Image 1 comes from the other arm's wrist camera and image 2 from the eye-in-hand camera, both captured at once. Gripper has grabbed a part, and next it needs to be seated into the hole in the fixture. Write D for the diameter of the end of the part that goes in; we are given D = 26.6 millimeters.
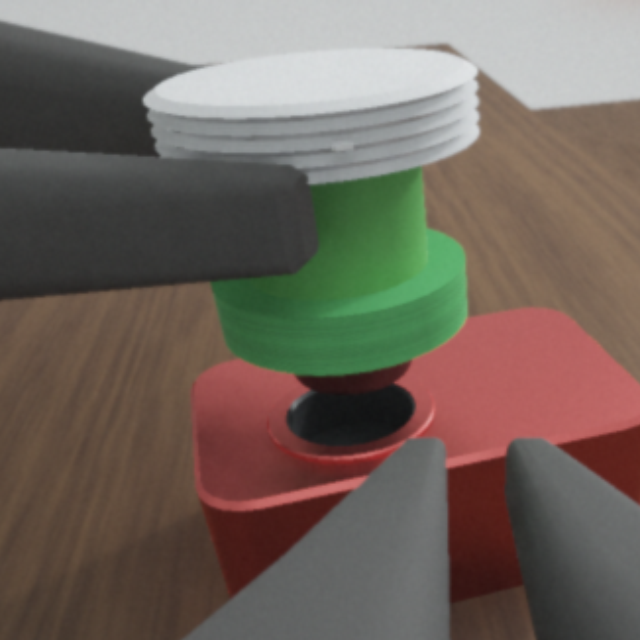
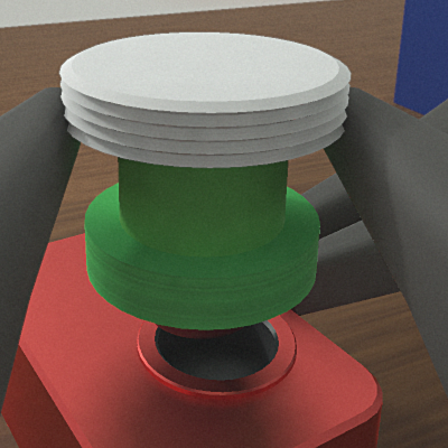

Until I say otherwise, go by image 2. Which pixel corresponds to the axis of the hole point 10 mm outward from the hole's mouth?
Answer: [217, 301]
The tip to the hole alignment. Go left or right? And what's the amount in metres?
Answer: 0.004 m right
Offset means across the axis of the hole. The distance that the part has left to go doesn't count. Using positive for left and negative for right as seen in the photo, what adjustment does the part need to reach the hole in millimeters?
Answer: -4 mm
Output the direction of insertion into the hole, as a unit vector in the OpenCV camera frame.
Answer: [0.00, 0.94, 0.34]
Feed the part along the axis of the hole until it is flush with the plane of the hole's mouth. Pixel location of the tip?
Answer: [199, 336]
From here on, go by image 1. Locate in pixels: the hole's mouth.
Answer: [351, 409]
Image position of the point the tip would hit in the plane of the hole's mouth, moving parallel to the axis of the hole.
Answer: [358, 400]
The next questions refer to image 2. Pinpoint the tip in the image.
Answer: [200, 304]
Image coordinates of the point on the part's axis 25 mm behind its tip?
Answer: [201, 207]
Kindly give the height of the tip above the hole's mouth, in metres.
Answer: 0.009
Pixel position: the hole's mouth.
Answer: [216, 337]
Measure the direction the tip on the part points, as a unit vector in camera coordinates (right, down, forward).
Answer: [0.00, 0.94, 0.34]
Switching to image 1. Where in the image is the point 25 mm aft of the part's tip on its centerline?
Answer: [337, 255]
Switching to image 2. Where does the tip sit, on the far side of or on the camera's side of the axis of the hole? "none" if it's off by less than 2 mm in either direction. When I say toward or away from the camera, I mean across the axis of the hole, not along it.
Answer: none
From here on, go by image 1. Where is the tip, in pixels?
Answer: [353, 366]
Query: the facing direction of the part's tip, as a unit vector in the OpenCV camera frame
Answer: [0.06, 0.80, 0.59]
